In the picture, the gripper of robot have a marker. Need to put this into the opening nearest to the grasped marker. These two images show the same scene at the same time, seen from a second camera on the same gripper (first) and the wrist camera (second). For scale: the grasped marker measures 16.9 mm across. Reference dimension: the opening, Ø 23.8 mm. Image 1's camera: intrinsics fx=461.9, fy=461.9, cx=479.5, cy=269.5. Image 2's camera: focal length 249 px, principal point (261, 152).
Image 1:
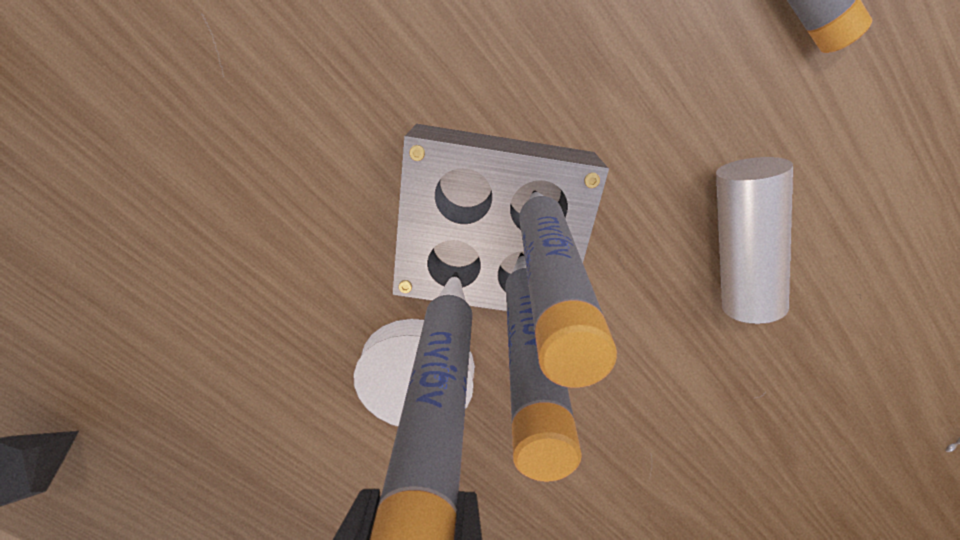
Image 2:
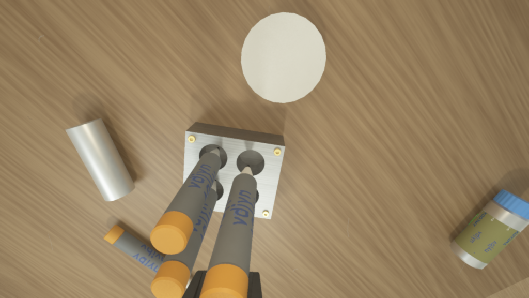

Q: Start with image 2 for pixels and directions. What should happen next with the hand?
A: It's lined up and straight, so slide it straight in.
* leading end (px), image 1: (455, 273)
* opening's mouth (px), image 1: (453, 265)
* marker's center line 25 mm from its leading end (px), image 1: (451, 304)
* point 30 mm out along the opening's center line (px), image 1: (447, 299)
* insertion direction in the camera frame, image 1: [0.03, -0.45, 0.89]
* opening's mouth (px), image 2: (250, 163)
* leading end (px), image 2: (248, 165)
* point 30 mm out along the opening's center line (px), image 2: (247, 180)
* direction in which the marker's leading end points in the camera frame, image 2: [0.03, -0.35, 0.94]
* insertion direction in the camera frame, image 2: [0.03, -0.36, 0.93]
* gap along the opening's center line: 6.4 mm
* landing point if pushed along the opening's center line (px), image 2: (248, 162)
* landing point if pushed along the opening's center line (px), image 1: (457, 266)
